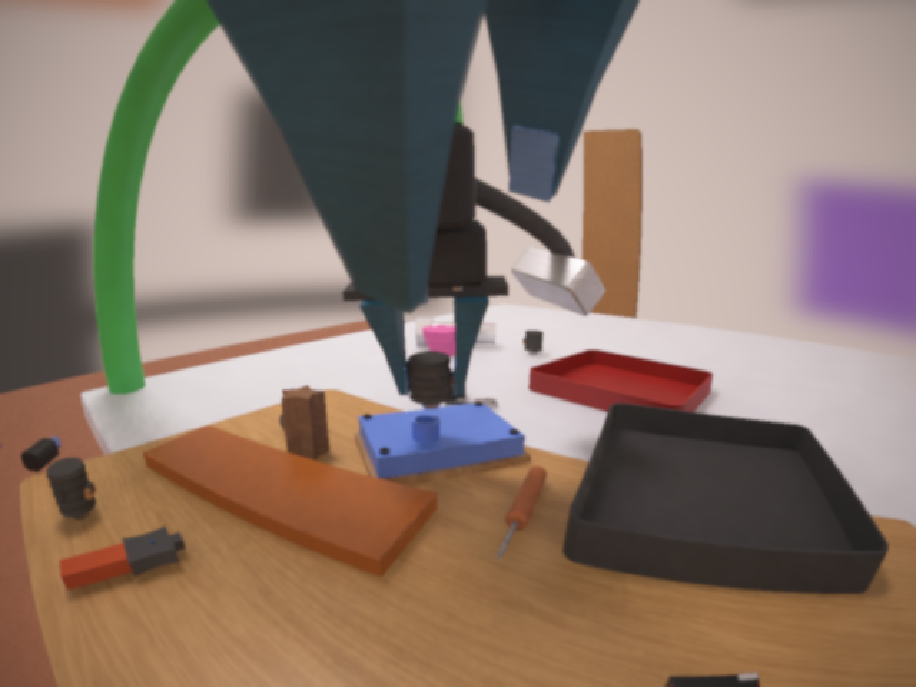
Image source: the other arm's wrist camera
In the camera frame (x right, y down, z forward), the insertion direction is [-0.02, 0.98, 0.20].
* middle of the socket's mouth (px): [425, 419]
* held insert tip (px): [431, 405]
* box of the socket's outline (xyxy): [415, 415, 435, 422]
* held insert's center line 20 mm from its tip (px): [429, 374]
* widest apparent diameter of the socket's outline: 20 px
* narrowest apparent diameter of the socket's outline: 7 px
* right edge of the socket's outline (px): [435, 419]
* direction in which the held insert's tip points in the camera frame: [0.02, 0.96, 0.28]
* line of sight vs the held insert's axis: 65 degrees
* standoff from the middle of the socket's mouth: 10 mm
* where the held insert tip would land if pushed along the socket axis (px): [431, 421]
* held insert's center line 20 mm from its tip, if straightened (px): [431, 374]
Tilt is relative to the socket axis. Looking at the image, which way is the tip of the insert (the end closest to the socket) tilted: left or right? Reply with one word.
right
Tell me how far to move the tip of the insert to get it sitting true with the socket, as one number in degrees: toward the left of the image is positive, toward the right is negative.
3°
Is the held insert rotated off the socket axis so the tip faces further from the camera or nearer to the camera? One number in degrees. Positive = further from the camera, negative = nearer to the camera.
4
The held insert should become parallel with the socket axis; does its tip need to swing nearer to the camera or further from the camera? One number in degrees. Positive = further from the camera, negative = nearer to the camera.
-4
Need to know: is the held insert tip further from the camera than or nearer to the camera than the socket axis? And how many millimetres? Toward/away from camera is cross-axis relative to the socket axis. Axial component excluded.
Hard to tell from this view: somewhere between 11 mm nearer and 1 mm nearer. I'd look again from closer, or from another side.
